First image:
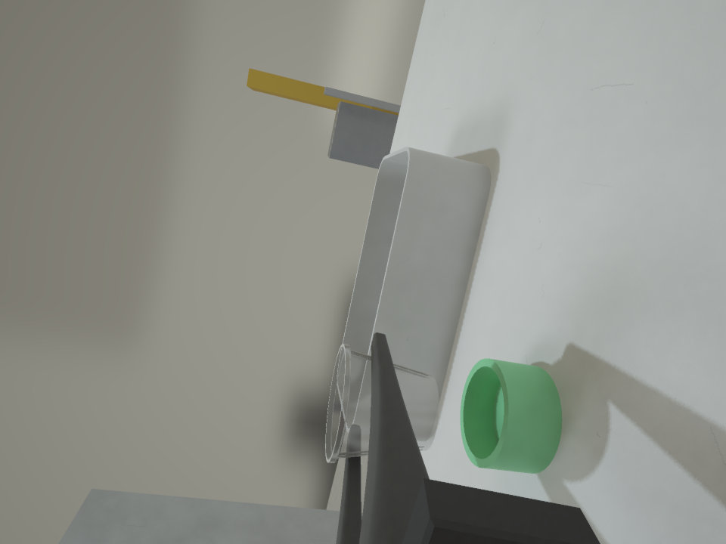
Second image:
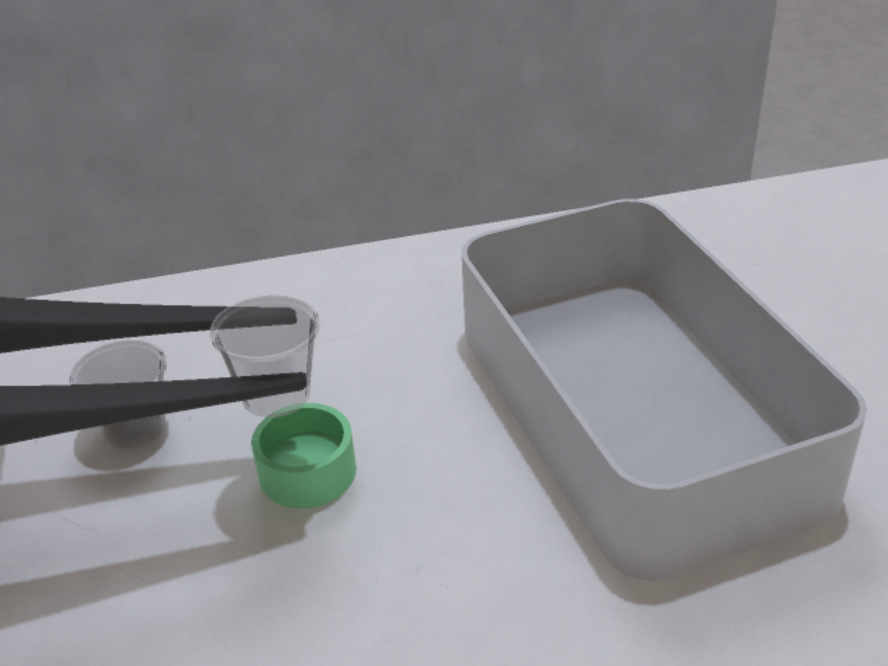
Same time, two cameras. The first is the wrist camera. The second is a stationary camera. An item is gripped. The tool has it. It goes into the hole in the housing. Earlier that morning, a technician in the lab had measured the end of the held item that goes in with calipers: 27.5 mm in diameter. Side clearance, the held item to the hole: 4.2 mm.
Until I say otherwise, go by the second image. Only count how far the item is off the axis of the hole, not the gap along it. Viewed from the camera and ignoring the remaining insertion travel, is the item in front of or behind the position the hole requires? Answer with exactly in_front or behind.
in_front

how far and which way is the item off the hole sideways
7.3 mm left

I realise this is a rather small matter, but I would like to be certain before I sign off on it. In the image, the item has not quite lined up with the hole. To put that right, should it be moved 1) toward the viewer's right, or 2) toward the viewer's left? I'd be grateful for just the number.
1

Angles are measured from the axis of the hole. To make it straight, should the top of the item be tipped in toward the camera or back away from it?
It should be tipped 2 degrees in toward the camera.

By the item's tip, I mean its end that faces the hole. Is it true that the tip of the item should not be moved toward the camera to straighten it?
Yes
